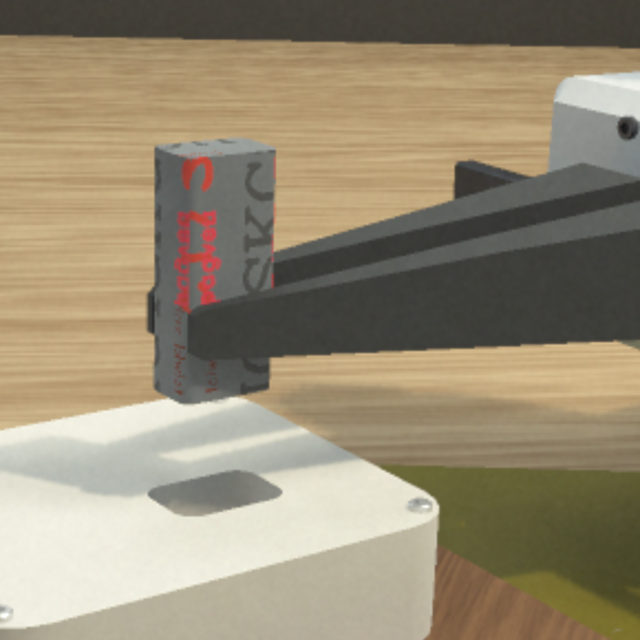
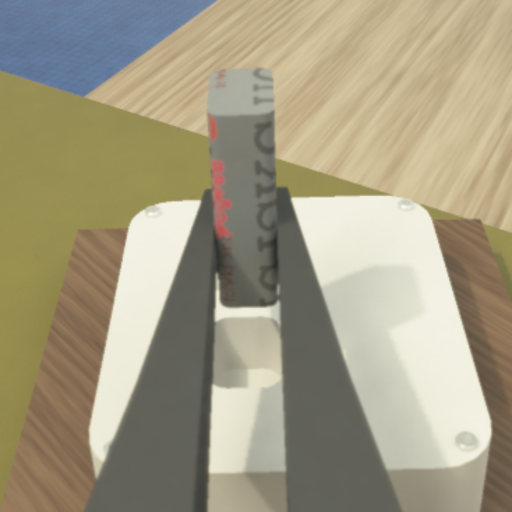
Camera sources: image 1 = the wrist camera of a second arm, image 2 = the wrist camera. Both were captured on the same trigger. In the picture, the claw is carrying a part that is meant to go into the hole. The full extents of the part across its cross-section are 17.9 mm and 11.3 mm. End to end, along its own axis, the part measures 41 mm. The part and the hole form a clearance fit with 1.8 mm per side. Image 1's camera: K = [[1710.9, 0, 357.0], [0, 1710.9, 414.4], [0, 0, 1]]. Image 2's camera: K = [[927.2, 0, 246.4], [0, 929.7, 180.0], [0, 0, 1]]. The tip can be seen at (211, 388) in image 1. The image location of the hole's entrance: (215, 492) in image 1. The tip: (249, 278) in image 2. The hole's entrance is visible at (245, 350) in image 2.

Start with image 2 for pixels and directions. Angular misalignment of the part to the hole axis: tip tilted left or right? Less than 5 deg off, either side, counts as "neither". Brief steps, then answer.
Tip at (249, 278)
30 mm back along its center line: (243, 145)
If it were straight, that would be at (243, 145)
The difference has a component of 0.1 px left
At about 5.59 px/mm, that's 0.1 / 5.59 = 0.0 mm
Its back end leans asin(0.0 / 30) = 0° that way
Answer: neither

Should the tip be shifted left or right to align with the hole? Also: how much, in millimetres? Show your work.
Tip at (249, 278), hole at (245, 350)
Gap along the axis ≈ 18.6 mm
Pushed straight in, it lands at (252, 350)
Its miss has a component of 7.2 px right
Scale that way ≈ 4.84 px/mm
Offset = 7.2 / 4.84 = 1.5 mm
Answer: left, 1.5 mm
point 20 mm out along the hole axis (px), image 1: (217, 382)
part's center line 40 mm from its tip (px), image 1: (215, 152)
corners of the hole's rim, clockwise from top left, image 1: (139, 490), (244, 467), (291, 494), (184, 520)
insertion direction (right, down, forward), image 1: [-0.04, 0.94, 0.34]
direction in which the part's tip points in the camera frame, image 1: [-0.04, 0.94, 0.34]
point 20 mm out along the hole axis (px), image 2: (241, 273)
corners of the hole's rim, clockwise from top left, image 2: (210, 317), (279, 315), (282, 387), (206, 389)
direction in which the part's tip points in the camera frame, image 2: [0.04, 0.85, 0.53]
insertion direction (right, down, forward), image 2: [0.04, 0.85, 0.53]
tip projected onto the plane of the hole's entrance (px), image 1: (210, 490)
